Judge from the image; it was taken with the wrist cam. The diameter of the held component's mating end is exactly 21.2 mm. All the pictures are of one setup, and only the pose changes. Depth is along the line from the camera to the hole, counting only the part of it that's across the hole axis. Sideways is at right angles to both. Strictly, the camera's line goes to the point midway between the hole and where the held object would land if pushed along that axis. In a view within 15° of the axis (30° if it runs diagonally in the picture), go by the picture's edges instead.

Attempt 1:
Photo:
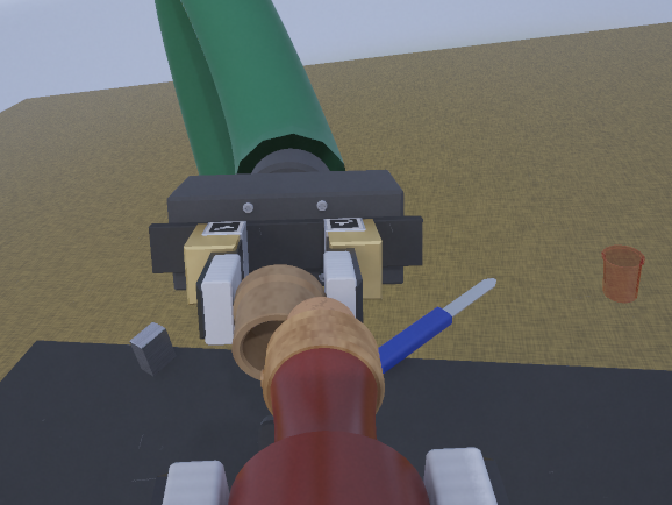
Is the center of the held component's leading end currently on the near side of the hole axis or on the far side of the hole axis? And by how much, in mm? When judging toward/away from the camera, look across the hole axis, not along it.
near side, 11.7 mm

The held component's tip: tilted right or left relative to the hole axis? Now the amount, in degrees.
right, 1 degree

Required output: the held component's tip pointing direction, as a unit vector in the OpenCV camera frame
[0.01, -0.30, 0.96]

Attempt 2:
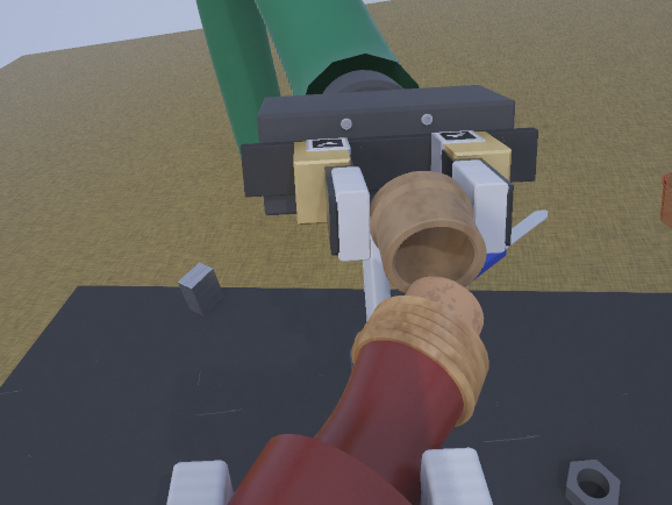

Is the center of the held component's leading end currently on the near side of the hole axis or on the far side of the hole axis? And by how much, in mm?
far side, 7.9 mm

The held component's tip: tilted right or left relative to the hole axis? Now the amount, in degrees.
right, 31 degrees

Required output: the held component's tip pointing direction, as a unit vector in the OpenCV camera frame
[0.52, -0.46, 0.72]

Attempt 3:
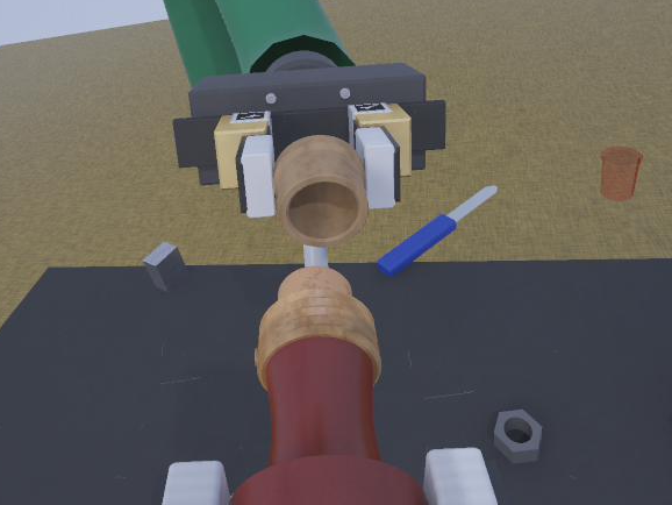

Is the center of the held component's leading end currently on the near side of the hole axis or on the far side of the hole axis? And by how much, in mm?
far side, 9.4 mm

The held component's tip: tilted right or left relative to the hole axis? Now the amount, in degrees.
right, 2 degrees

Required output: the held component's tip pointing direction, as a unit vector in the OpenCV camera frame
[-0.02, -0.50, 0.87]
